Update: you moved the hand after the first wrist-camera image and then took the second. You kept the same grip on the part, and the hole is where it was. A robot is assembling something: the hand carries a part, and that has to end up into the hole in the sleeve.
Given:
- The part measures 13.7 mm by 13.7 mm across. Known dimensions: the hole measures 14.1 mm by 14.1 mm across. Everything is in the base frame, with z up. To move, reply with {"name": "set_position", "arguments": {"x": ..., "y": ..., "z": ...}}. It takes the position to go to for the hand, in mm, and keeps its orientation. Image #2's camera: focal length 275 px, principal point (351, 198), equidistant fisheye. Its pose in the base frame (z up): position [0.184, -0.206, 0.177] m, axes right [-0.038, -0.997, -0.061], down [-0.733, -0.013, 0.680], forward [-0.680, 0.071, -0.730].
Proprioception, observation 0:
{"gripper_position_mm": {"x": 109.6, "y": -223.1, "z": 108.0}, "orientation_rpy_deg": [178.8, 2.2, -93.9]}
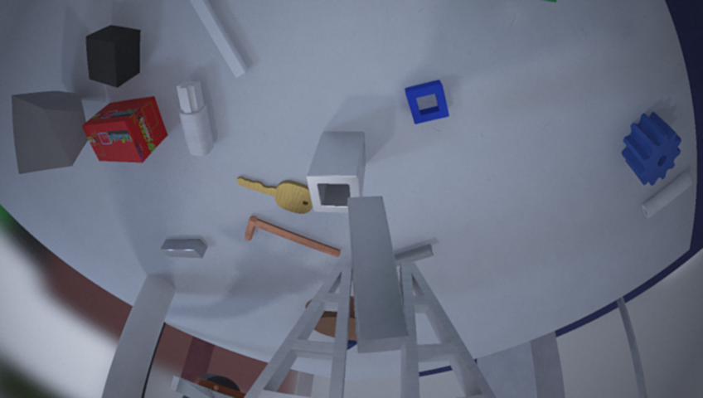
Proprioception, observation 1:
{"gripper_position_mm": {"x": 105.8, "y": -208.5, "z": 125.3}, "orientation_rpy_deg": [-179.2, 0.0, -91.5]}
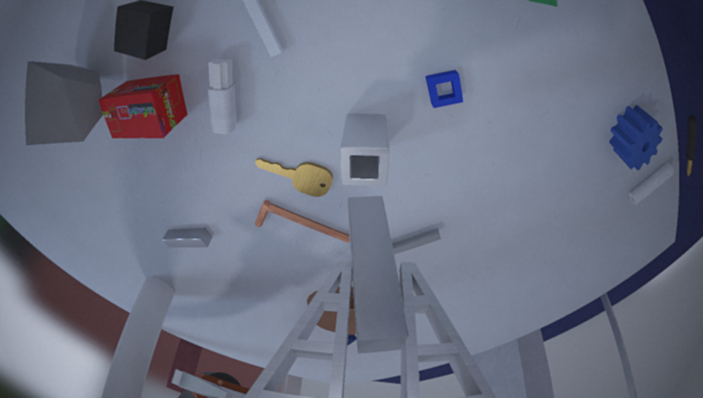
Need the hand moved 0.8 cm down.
{"name": "set_position", "arguments": {"x": 105.8, "y": -208.5, "z": 117.3}}
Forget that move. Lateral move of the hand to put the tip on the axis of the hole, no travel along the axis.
{"name": "set_position", "arguments": {"x": 105.9, "y": -207.6, "z": 125.3}}
